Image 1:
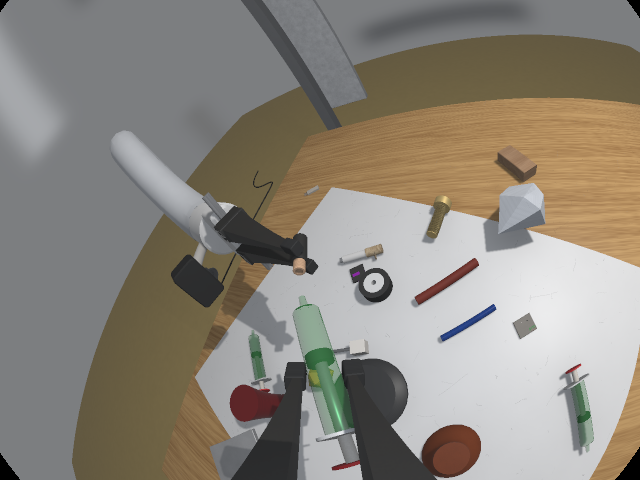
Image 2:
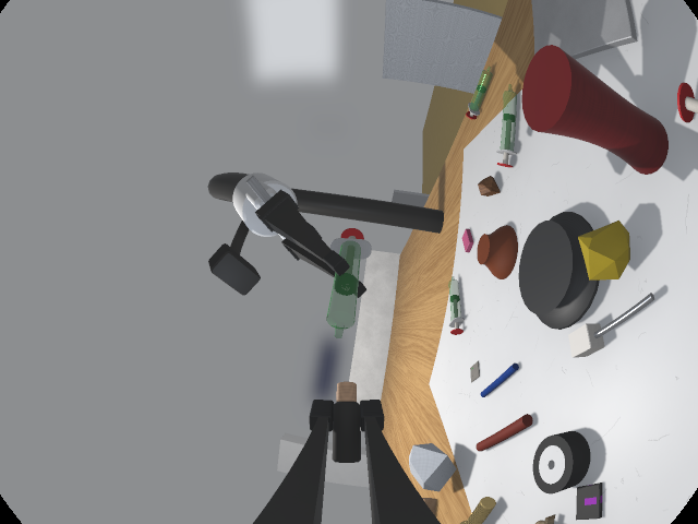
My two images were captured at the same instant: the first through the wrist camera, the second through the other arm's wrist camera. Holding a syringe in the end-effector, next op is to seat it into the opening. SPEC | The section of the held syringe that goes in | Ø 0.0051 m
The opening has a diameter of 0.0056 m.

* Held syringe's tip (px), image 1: (301, 297)
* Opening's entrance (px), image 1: (299, 271)
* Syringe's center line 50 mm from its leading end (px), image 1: (323, 372)
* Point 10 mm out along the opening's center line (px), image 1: (298, 282)
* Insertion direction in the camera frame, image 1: [-0.03, -0.62, 0.79]
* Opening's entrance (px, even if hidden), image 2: (346, 383)
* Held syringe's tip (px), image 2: (338, 336)
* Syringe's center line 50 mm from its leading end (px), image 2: (346, 276)
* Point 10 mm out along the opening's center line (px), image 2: (346, 364)
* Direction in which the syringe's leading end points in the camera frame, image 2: [-0.09, 0.57, -0.81]
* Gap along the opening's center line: 27.7 mm
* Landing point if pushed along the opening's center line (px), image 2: (337, 386)
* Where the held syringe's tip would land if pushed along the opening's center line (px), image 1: (302, 265)
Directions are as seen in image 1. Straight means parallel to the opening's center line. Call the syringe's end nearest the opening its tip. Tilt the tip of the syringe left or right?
Right
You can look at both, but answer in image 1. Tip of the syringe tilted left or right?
Left
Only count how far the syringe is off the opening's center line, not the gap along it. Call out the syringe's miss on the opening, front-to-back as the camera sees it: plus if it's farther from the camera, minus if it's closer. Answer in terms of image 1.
-6.6 mm
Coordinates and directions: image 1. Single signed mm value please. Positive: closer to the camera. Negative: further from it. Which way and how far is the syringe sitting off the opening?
6.6
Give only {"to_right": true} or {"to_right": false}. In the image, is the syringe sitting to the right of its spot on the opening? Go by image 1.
{"to_right": true}
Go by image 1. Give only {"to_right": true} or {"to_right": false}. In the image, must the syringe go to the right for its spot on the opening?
{"to_right": false}
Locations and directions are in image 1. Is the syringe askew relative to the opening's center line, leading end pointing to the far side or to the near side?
Far side
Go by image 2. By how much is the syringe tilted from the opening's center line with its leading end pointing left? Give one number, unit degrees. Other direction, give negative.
5.5
